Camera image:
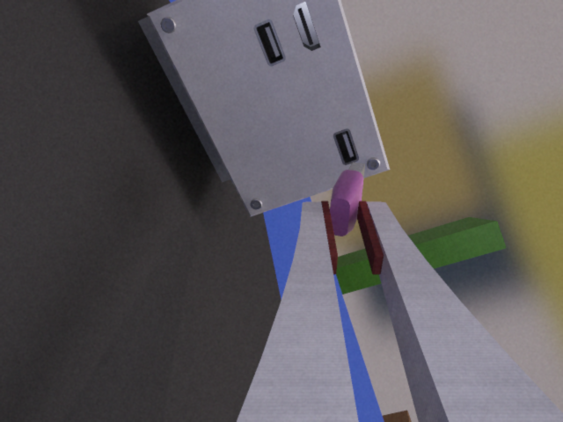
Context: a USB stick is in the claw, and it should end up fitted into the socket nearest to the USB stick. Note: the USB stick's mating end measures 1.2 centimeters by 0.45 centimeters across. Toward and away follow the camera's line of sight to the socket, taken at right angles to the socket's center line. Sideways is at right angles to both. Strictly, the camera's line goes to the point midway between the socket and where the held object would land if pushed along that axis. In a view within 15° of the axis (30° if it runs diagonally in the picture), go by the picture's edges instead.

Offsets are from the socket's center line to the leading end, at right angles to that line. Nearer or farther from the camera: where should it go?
nearer

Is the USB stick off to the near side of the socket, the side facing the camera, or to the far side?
far

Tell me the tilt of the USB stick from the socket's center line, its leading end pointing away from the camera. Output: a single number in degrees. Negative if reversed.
8

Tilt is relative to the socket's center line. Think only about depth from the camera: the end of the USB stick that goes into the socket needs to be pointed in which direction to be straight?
Toward the camera

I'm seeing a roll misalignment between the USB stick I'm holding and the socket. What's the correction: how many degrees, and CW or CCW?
22° CCW

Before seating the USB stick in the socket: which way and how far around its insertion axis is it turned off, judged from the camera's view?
clockwise 22°
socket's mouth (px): x=346, y=147
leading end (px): x=357, y=178
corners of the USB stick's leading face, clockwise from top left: x=352, y=161, x=365, y=163, x=362, y=194, x=349, y=192
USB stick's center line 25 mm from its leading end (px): x=342, y=211
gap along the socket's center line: 17 mm
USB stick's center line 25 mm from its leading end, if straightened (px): x=369, y=215
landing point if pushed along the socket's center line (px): x=351, y=159
